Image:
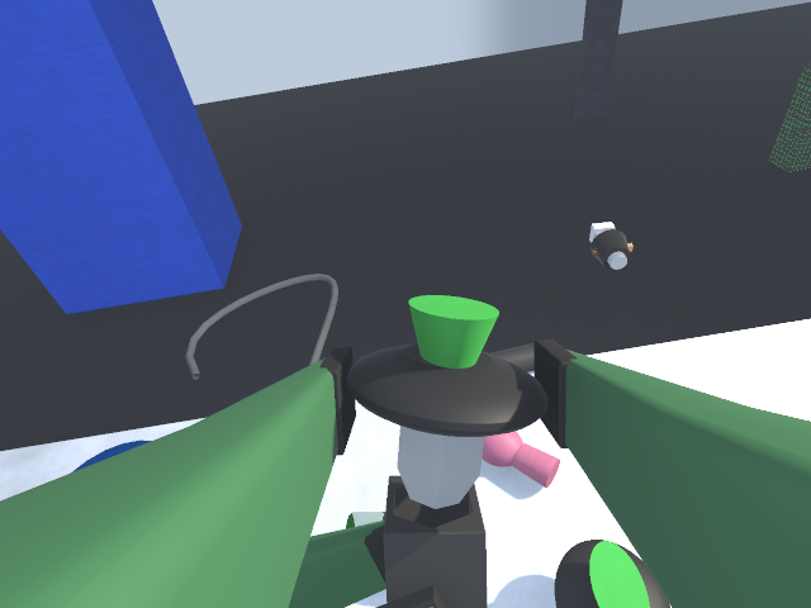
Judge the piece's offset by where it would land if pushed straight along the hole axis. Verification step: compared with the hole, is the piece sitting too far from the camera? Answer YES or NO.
NO

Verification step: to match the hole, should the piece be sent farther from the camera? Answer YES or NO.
YES

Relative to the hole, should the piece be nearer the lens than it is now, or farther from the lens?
Farther

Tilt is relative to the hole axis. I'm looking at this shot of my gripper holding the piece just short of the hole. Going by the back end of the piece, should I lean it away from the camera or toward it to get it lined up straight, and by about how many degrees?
Toward the camera, 2°

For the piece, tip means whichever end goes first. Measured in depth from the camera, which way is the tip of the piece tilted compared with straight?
Toward the camera

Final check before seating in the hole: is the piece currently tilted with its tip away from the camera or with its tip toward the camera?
It is tilted with its tip 2° toward the camera.

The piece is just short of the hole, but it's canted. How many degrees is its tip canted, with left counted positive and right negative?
+7°
